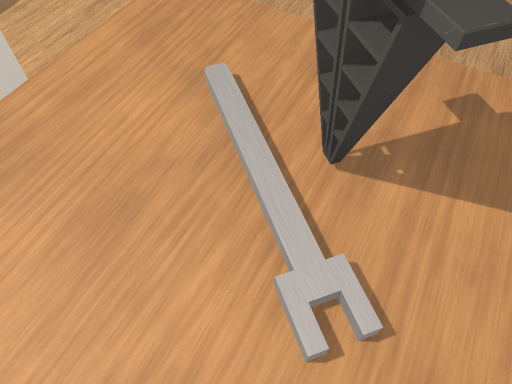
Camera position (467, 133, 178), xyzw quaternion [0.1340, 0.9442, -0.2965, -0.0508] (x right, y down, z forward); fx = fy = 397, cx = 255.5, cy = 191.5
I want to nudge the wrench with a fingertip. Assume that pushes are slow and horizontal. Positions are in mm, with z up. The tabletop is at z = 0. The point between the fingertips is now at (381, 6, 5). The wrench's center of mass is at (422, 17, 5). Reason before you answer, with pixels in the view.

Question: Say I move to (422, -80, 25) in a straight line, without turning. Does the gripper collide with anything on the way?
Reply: Path of the gripper's tip: (331, 156) to (225, 47)
Height above the table: 5 mm to 25 mm
Nothing is in the way.
Answer: No.
